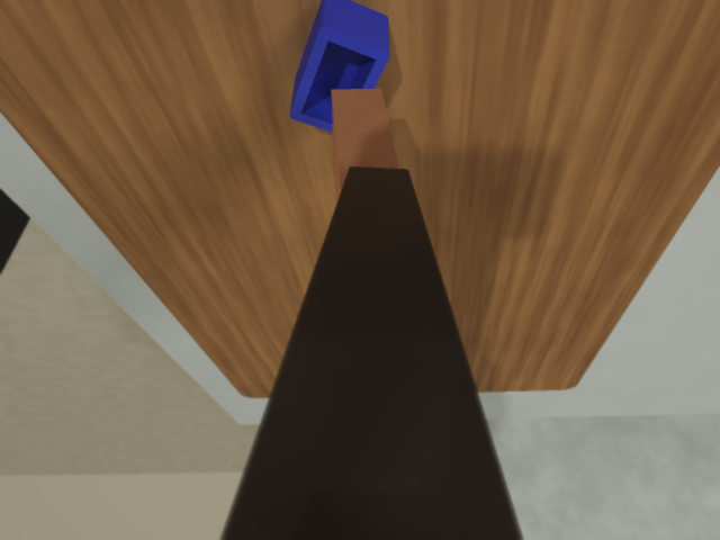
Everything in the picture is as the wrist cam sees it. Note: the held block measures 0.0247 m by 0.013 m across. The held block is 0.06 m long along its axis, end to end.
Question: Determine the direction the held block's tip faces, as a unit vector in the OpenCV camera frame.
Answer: [-0.09, -0.74, 0.66]
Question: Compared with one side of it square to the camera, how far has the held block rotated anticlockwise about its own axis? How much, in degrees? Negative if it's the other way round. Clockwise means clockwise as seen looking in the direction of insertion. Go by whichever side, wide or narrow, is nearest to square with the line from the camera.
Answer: -7.7
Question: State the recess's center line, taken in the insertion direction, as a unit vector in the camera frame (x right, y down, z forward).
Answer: [0.01, -0.82, 0.58]
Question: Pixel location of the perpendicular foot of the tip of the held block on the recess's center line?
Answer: [333, 125]
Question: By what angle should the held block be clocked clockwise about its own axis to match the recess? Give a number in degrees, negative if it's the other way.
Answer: 20.9
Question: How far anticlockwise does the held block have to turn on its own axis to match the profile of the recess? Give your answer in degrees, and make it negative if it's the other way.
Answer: -20.9
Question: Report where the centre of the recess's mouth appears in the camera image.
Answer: [336, 88]
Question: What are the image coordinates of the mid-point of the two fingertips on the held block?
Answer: [375, 221]
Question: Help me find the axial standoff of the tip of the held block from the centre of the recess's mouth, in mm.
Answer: 17.2 mm
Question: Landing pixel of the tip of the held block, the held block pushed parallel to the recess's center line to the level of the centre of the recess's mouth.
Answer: [357, 91]
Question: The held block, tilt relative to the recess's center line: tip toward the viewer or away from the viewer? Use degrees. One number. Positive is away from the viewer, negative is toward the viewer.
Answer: 7.0
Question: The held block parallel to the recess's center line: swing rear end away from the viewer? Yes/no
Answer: yes
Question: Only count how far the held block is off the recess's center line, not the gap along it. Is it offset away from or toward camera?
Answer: Away
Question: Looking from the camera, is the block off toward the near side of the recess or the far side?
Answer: Far side
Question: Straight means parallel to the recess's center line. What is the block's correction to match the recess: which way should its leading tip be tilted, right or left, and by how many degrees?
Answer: Right, 5.4 degrees
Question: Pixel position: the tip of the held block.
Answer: [355, 129]
